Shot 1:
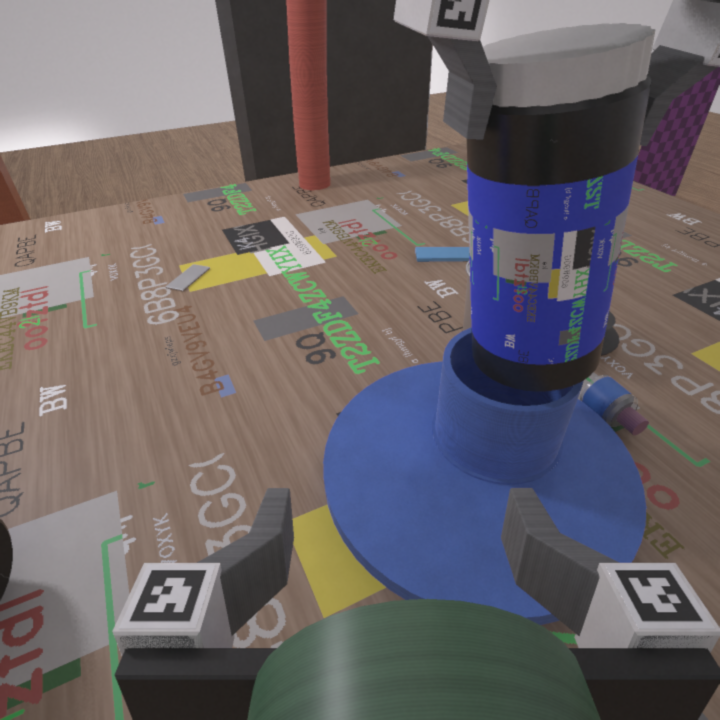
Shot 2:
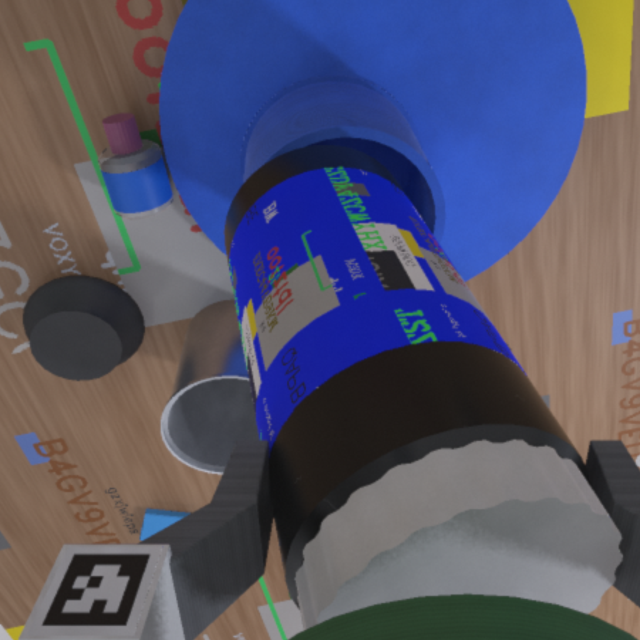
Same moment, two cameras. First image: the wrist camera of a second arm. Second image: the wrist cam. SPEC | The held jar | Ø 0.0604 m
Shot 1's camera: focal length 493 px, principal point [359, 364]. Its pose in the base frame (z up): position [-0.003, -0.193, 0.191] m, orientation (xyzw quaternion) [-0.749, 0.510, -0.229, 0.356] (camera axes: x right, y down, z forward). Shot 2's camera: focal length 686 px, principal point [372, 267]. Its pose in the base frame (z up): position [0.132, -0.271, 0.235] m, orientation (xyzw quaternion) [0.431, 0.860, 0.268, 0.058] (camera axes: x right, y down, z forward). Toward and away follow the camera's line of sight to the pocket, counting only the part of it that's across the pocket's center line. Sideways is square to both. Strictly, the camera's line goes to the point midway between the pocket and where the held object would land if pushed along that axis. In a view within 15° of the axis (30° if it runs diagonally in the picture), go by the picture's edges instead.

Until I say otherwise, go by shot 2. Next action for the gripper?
Tilt the held jar's back end 7° to the left and 4° nearer to the camera, pivoting on its leading end. Shift the held jar 9.4 mm to the right and 3.6 mm further from the camera. Then guide it straight in.

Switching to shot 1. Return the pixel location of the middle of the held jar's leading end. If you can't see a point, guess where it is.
[533, 353]

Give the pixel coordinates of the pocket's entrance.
[511, 362]

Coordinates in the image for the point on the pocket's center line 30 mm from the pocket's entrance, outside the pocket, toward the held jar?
[523, 313]

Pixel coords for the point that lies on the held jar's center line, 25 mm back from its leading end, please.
[536, 311]

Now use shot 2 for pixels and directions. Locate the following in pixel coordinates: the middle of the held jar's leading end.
[317, 228]

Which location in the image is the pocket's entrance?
[345, 225]

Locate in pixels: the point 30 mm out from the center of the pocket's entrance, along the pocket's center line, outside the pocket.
[354, 270]

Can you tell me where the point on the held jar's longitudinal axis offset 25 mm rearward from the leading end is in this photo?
[334, 269]

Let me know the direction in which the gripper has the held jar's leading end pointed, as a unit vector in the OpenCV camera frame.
[-0.26, -0.54, 0.80]

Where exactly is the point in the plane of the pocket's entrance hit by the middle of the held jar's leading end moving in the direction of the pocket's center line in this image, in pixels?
[316, 220]

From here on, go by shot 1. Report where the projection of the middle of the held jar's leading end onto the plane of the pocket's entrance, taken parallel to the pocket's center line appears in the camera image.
[531, 361]

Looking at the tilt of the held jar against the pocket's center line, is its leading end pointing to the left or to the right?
right

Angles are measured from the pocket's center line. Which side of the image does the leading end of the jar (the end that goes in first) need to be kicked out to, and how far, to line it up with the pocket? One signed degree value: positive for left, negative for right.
8°
